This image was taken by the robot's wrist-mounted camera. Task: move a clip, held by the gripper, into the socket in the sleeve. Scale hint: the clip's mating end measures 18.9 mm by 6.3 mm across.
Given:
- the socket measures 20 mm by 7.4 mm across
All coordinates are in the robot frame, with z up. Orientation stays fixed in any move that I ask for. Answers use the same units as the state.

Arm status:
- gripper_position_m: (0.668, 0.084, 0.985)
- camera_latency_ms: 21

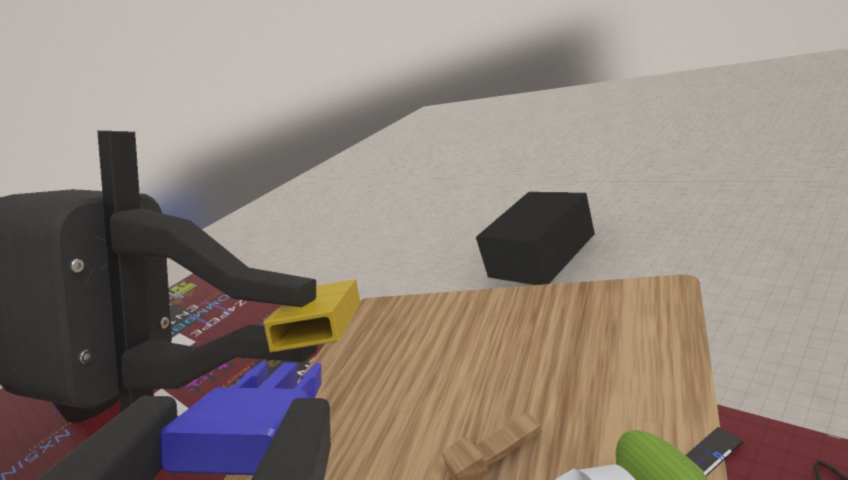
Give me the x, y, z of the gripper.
(0.668, 0.084, 0.985)
